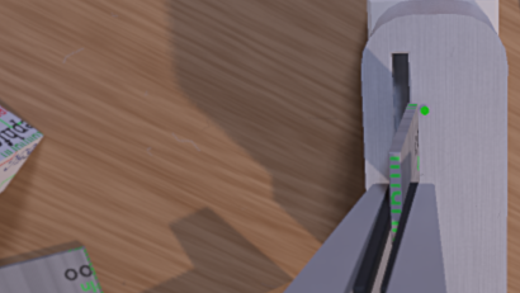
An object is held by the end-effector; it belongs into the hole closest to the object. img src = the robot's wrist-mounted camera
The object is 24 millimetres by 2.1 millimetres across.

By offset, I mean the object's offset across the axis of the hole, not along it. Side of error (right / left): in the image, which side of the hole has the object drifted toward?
Right

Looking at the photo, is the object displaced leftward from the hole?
No

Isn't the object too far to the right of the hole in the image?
Yes

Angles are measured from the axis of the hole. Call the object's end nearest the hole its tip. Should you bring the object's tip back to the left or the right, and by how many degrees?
The left, 4.6°

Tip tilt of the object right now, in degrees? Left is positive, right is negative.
-4.6°

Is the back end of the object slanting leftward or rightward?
It slants leftward.

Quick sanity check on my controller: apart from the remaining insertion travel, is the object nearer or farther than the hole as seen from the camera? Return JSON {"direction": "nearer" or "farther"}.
{"direction": "farther"}
